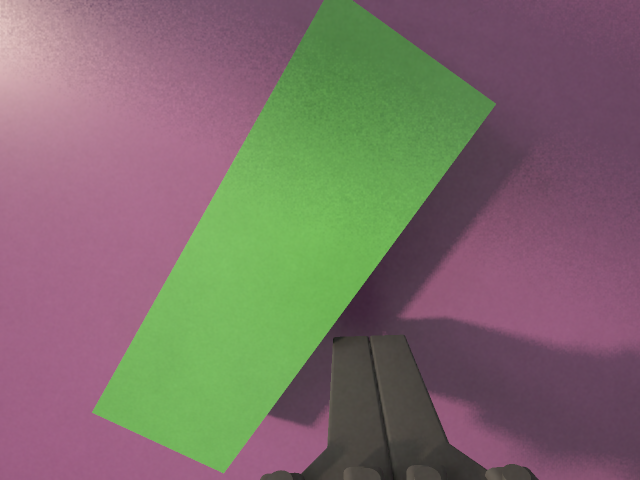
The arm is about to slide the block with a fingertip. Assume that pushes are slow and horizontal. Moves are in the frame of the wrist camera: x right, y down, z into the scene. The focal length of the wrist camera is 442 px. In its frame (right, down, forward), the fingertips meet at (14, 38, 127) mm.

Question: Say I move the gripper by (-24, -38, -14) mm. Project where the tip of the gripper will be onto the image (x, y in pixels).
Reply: (281, 238)

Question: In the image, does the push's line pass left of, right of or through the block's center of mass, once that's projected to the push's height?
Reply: Right of it

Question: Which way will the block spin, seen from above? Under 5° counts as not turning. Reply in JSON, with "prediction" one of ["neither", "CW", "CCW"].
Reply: {"prediction": "CCW"}
